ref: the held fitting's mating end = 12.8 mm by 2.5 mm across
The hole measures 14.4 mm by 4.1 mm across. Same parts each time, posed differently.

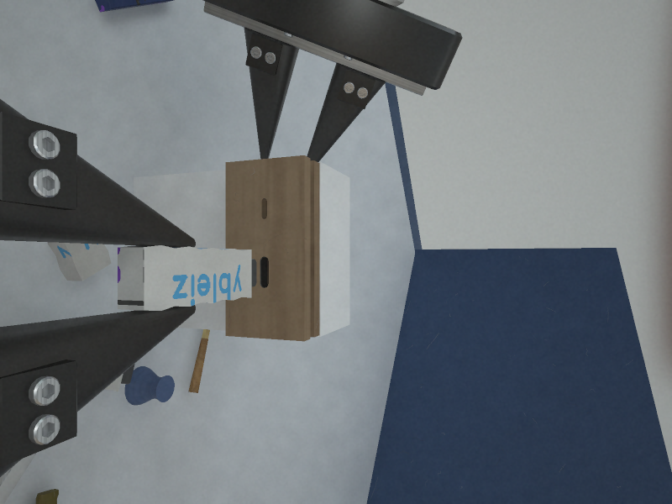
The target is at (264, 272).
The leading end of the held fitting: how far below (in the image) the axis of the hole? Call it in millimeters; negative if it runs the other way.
0.0
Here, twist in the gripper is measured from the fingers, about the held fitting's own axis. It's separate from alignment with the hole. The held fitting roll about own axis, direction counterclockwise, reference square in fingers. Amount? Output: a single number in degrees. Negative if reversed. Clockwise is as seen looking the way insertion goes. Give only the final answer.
0
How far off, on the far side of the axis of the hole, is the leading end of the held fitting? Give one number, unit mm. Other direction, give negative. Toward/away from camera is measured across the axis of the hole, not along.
0.0
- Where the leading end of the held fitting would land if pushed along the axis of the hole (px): (264, 272)
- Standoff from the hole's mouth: 9.3 mm

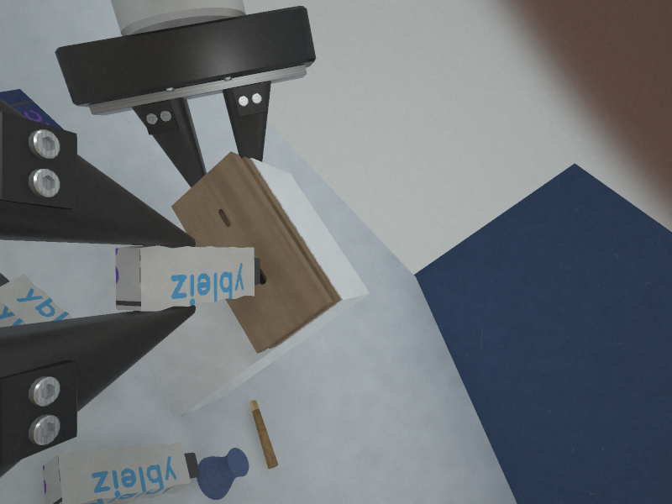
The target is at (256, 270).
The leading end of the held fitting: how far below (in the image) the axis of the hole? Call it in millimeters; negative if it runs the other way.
+0.1
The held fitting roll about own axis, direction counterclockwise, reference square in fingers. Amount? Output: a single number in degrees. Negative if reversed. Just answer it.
0
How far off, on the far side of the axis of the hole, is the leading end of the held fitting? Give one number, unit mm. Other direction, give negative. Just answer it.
-2.1
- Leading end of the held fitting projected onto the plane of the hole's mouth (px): (260, 270)
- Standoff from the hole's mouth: 2.4 mm

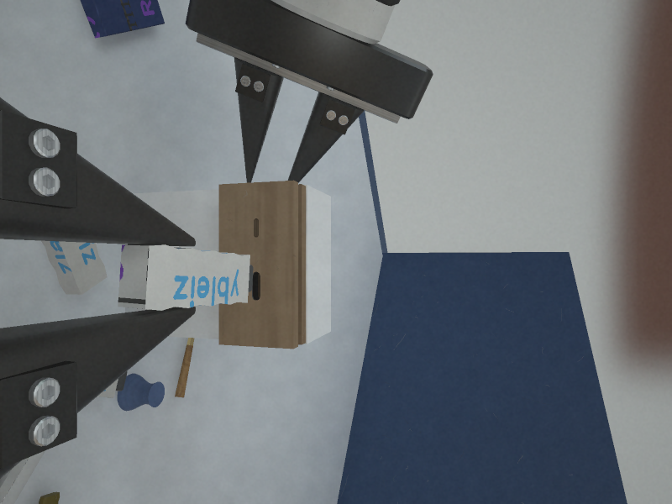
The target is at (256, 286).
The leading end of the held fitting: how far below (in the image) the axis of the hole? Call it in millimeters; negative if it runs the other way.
-4.1
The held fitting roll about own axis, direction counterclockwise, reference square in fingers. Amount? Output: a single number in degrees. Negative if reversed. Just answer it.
-2
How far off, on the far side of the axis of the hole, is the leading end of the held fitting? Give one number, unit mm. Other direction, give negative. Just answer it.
-10.6
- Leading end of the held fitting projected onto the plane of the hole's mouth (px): (273, 276)
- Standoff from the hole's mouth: 26.5 mm

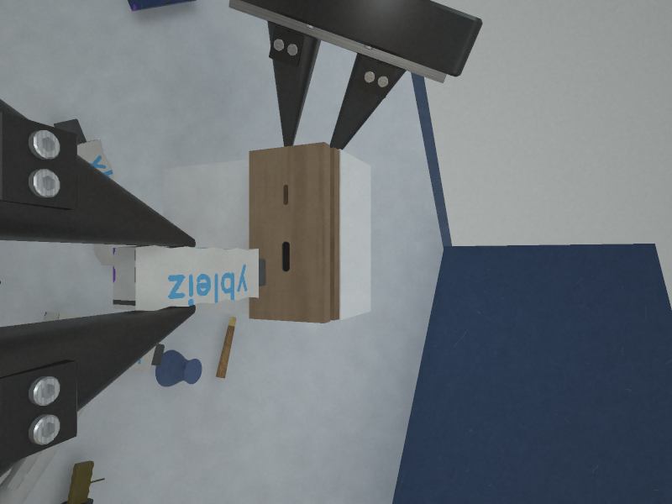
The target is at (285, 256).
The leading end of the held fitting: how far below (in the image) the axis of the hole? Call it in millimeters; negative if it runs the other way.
+7.4
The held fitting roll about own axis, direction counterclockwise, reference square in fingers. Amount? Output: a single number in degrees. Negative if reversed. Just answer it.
0
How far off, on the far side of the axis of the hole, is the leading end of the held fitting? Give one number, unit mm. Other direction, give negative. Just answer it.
+0.3
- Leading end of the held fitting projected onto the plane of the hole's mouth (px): (285, 271)
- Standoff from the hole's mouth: 19.1 mm
